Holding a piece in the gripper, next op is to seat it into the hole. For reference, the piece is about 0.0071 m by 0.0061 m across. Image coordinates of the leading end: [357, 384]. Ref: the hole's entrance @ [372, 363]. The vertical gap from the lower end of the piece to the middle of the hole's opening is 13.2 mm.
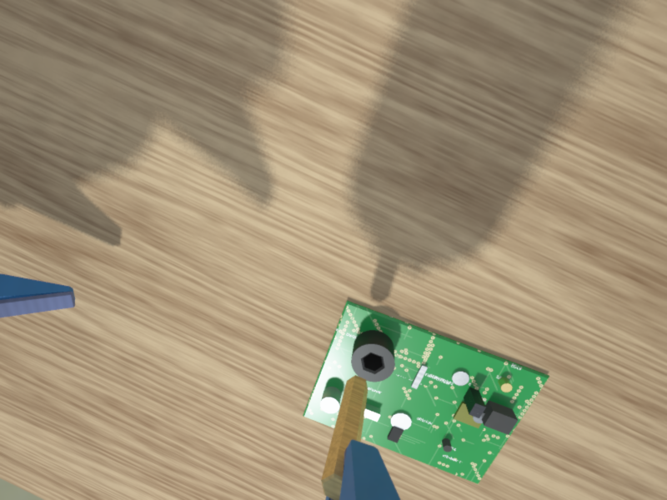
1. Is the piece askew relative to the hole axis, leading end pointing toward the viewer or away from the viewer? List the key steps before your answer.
If it were straight, the piece would be seen about 39° from end-on
It's seen about 35° from end-on
Its back end leans 39 - 35 = 4° toward the viewer, so its leading end points away from the viewer
Final answer: Away

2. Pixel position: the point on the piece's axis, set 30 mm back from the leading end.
[341, 465]

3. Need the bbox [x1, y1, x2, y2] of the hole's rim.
[363, 354, 382, 372]

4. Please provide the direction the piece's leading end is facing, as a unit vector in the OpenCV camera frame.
[0.19, -0.21, 0.96]

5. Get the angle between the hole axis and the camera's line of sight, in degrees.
35 deg
